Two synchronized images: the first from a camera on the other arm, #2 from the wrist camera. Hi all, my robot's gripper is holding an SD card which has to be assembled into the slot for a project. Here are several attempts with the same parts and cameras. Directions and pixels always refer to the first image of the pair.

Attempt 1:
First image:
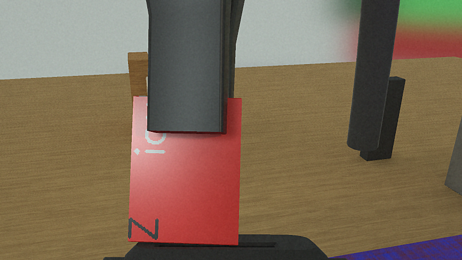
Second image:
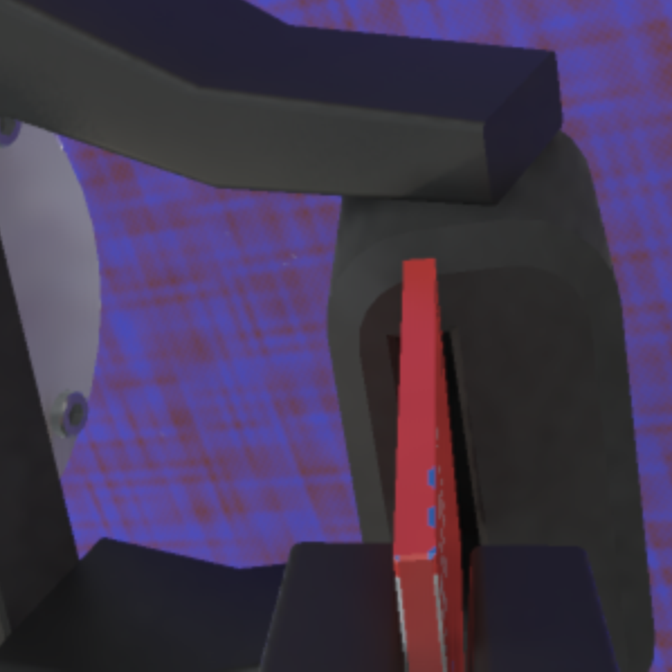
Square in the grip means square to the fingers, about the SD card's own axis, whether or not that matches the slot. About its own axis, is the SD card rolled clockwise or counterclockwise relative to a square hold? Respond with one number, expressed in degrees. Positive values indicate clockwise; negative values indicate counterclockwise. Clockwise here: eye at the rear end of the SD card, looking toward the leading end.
-6.1

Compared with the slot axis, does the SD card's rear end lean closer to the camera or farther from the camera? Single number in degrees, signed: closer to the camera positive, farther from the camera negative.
0.1

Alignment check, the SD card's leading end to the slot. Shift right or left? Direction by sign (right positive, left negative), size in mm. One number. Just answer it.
7.4

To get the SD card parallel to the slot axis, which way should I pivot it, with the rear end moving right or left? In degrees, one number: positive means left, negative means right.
1.1

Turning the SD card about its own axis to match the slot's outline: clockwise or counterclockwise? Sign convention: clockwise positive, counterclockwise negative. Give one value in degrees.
-2.8
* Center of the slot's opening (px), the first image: (217, 244)
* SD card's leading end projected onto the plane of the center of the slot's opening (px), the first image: (183, 244)
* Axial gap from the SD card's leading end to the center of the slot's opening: 0.4 mm

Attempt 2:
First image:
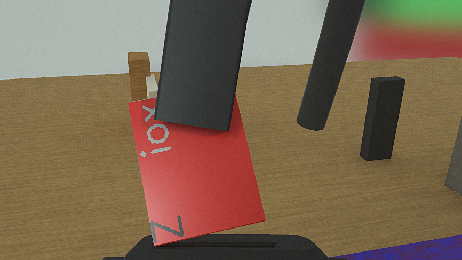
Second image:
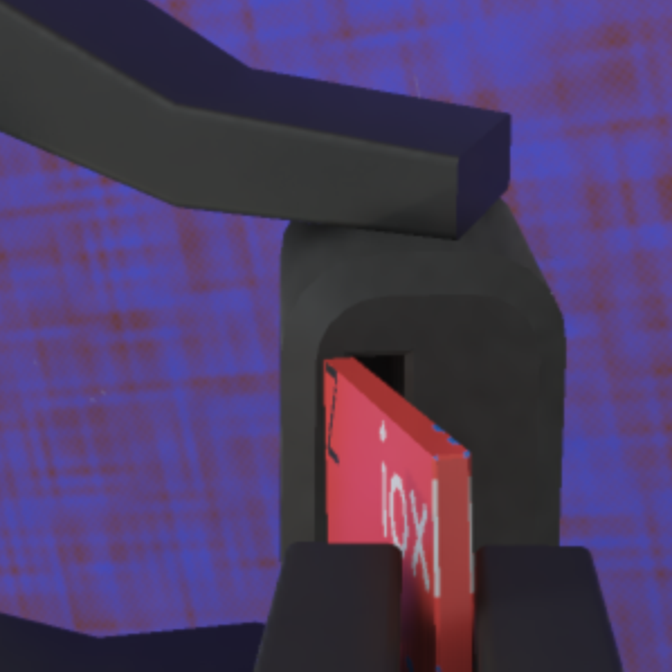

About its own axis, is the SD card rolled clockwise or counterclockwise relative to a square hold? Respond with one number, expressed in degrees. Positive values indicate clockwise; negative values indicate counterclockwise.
-2.7

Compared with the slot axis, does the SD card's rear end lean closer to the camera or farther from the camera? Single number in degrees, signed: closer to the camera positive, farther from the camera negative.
-8.7

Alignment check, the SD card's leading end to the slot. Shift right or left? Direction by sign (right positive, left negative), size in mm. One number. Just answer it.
1.4

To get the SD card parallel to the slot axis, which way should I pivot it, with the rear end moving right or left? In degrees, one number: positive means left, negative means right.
-13.0

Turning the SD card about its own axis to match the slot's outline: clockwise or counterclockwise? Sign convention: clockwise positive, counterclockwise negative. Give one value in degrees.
0.0
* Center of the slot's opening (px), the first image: (217, 244)
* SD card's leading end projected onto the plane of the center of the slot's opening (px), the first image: (210, 247)
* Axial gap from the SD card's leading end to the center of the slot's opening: 2.9 mm

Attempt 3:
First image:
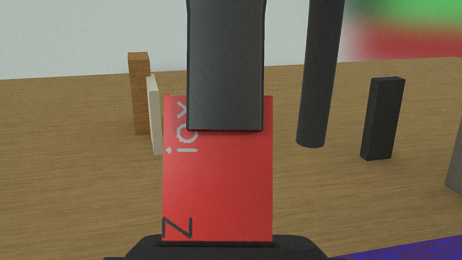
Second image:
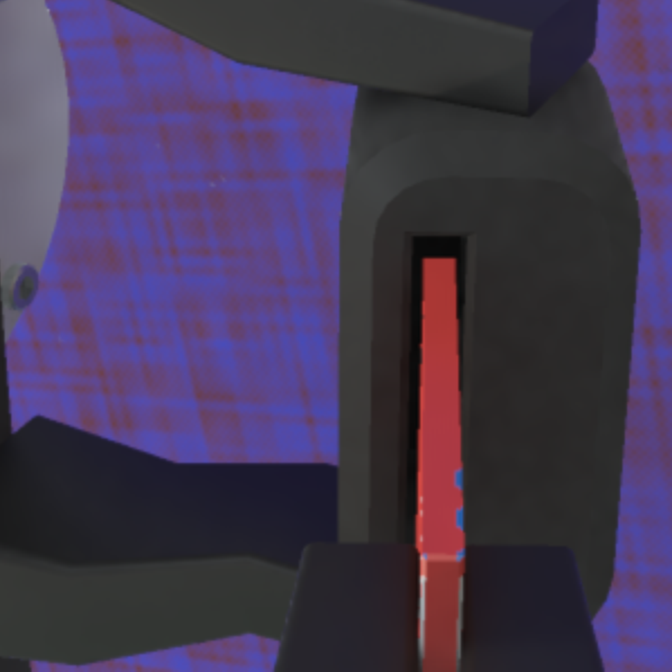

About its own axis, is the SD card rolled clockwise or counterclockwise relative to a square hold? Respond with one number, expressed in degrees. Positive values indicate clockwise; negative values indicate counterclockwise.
0.0

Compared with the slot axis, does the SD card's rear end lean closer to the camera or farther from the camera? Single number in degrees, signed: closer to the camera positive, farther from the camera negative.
0.0

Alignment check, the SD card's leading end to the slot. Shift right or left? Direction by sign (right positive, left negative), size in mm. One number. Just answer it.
0.0

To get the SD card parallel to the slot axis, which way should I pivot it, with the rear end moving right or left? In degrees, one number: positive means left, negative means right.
0.0

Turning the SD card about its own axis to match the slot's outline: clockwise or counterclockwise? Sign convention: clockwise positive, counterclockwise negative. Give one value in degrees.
0.0
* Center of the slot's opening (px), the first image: (217, 244)
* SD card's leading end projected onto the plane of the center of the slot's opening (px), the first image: (217, 244)
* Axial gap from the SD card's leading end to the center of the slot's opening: 0.9 mm

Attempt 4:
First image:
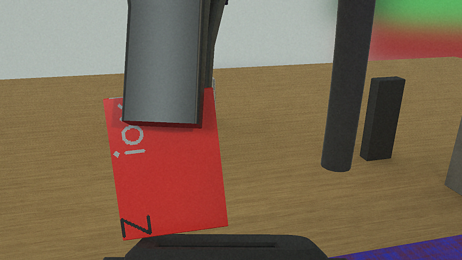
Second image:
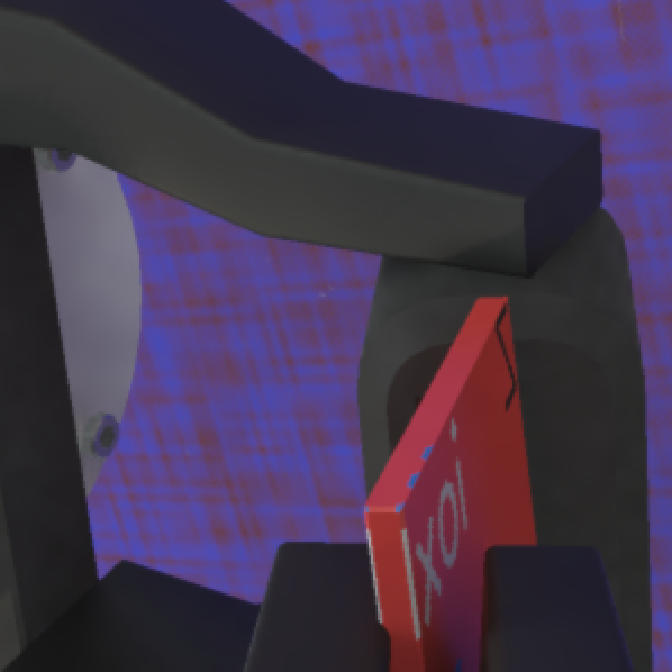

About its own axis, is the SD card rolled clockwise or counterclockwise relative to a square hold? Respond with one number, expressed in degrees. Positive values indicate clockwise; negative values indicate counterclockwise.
-8.6

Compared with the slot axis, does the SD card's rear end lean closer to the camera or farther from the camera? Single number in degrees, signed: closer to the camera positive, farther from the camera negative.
8.2

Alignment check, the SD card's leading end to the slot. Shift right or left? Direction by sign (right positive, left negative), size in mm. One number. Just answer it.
9.1

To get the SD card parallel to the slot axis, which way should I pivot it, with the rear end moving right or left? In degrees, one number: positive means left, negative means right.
-7.4

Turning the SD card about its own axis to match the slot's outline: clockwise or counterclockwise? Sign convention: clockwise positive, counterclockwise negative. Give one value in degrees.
4.3
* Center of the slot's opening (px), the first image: (217, 244)
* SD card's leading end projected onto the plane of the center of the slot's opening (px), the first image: (176, 240)
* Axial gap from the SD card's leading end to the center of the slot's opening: 1.8 mm
